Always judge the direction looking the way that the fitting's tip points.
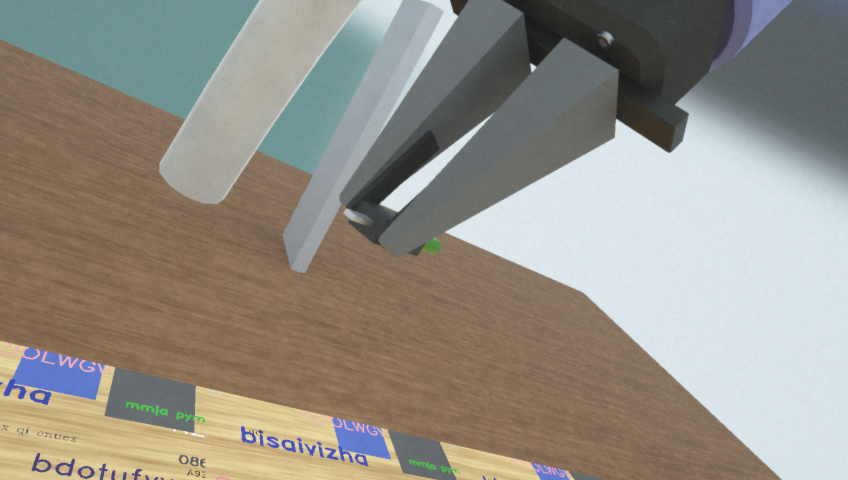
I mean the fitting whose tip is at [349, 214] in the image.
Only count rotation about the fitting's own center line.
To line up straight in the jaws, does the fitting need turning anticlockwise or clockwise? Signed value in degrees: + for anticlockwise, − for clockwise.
5
